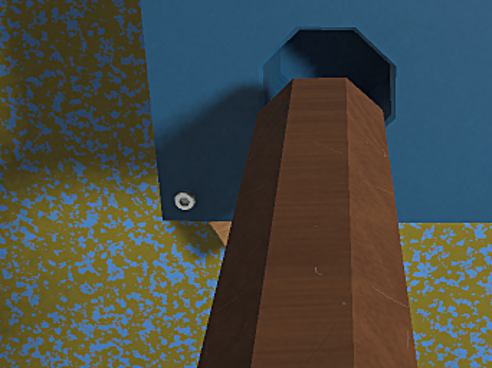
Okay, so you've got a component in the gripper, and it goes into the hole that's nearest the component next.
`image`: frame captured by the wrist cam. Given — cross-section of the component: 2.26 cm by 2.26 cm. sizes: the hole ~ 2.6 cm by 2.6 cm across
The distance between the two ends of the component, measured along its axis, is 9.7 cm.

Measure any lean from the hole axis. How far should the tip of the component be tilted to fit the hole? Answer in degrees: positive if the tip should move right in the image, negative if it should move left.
+4.0°
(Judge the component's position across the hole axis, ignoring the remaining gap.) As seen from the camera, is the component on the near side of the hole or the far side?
far
